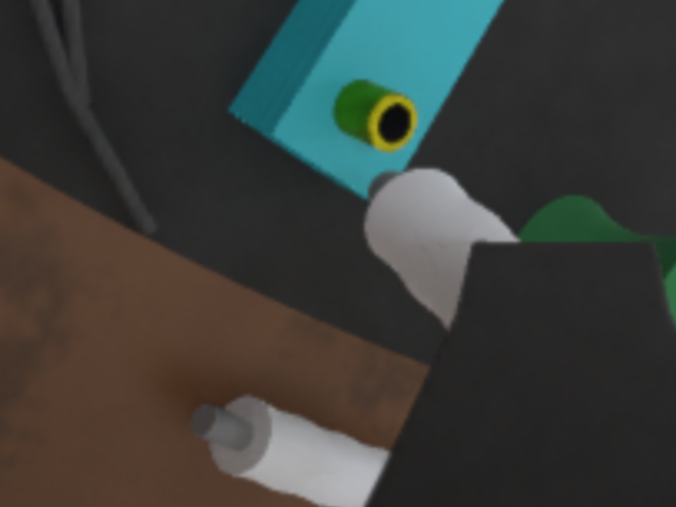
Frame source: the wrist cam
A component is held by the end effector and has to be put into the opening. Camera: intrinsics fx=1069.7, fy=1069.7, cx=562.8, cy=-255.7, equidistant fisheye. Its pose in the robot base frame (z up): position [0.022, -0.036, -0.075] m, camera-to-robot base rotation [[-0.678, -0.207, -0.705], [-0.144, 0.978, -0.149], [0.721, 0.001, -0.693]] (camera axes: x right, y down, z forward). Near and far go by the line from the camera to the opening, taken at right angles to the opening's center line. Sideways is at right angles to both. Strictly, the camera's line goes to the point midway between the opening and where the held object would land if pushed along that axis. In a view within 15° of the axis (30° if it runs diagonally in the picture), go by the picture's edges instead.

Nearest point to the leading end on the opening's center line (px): (439, 142)
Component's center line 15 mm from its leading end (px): (434, 235)
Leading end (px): (387, 188)
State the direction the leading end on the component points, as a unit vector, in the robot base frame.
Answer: [-0.18, -0.14, -0.97]
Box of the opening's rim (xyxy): [377, 103, 411, 143]
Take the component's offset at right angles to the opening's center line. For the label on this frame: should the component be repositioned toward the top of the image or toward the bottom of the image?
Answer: Top
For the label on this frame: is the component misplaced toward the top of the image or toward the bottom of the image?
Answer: Bottom
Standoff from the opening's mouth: 11.0 mm
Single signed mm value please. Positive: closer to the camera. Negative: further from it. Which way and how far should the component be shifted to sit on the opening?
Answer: -5.6
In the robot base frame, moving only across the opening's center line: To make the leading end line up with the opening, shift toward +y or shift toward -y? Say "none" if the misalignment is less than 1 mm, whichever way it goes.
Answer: -y
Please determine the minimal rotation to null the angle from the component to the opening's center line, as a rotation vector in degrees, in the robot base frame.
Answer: [8, -11, 0]
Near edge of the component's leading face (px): (370, 181)
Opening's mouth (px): (394, 123)
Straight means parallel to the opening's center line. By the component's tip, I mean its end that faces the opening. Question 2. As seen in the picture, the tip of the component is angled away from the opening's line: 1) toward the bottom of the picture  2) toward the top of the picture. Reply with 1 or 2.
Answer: 2
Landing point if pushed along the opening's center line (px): (344, 167)
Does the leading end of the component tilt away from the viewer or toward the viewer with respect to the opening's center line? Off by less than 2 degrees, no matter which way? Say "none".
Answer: Away
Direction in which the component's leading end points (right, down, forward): [-0.56, -0.10, 0.82]
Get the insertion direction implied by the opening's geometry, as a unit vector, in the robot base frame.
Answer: [0.00, 0.00, -1.00]
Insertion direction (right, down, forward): [-0.72, 0.00, 0.69]
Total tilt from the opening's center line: 13 degrees
